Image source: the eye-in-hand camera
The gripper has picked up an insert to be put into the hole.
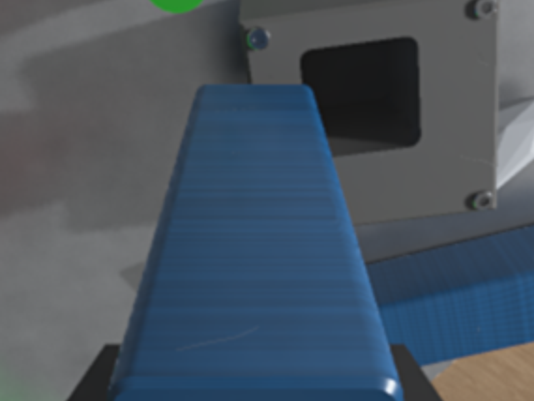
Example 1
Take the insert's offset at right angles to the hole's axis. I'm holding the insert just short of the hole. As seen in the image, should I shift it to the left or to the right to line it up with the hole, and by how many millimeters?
To the right, 36.8 mm

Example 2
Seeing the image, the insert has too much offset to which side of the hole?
The left

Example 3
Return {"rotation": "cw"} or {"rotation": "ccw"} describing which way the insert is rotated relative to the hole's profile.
{"rotation": "cw"}

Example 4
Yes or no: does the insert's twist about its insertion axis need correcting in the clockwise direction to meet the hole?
No

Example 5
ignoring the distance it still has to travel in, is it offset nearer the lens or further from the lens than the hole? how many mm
further from the lens, 2.9 mm
